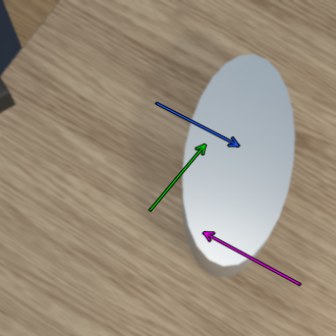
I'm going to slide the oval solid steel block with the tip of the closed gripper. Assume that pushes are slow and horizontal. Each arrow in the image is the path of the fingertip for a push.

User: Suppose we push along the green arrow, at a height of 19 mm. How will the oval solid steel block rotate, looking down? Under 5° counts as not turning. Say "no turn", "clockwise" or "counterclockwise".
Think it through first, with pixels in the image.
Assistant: The push goes from (150, 210) to (204, 145).
In the image, it goes mostly up.
The center of mass is at (236, 165).
The push's line passes left of the center of mass.
Pushing up, left of the center of mass, turns it clockwise.
Answer: clockwise
